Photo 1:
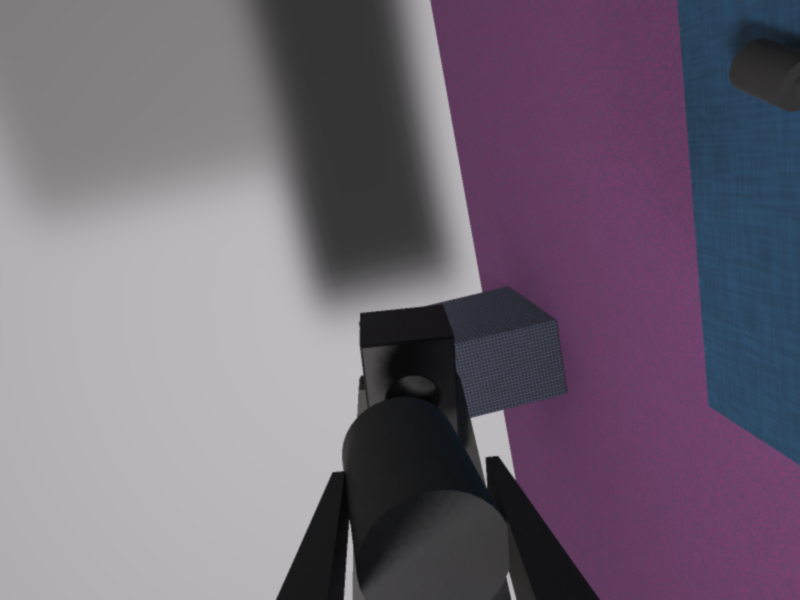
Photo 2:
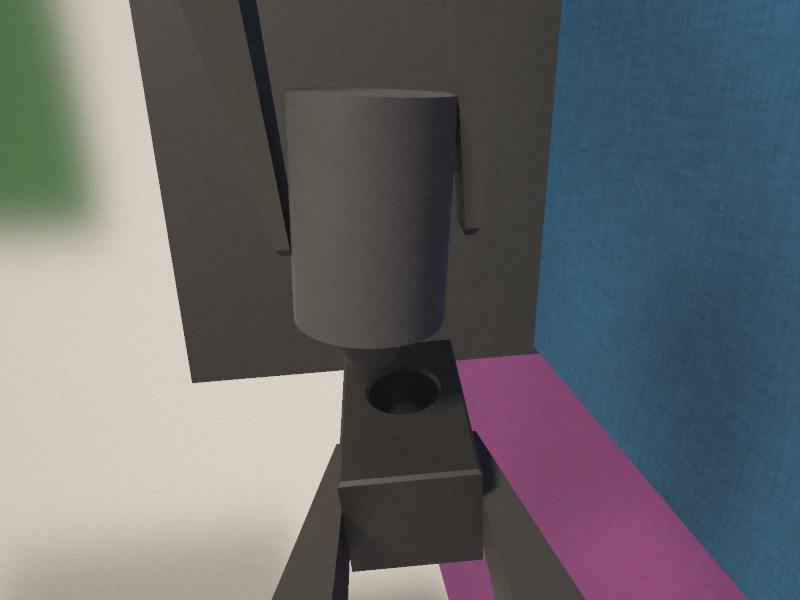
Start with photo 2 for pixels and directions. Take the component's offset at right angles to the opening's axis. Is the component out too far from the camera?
No
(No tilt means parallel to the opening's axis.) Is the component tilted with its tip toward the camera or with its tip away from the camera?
It's tilted 6.2° with its tip toward the camera.
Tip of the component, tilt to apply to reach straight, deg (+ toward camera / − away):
-6.2°
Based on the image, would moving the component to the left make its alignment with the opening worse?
Yes
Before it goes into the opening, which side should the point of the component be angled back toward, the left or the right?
It should be angled back toward the right.
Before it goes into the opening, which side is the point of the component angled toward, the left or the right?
It's angled toward the left.
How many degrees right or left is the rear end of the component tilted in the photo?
6.5° right.
